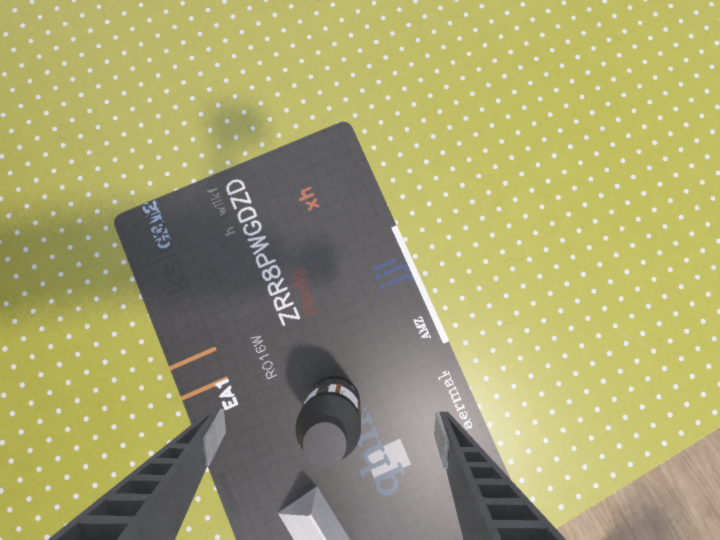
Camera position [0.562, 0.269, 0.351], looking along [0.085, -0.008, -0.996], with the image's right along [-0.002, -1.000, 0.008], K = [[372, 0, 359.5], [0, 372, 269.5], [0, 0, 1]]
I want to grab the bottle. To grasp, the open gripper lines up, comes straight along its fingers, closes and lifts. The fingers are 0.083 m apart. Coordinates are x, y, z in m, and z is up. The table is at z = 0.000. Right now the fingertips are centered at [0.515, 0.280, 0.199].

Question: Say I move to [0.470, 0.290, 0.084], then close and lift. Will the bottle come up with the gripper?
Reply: Yes.

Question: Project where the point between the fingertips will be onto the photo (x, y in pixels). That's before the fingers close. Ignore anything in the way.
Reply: [327, 436]

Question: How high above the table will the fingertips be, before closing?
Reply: 0.084 m

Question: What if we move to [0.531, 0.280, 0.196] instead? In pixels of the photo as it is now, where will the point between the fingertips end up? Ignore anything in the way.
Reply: [330, 378]

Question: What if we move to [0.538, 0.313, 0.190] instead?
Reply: [253, 359]

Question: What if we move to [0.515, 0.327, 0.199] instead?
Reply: [212, 422]

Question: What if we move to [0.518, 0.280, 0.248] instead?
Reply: [316, 471]

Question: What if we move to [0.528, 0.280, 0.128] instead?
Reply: [338, 359]

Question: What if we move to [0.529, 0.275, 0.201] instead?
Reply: [343, 385]

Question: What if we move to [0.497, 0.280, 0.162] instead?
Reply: [335, 435]

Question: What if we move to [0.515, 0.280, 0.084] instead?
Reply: [341, 369]
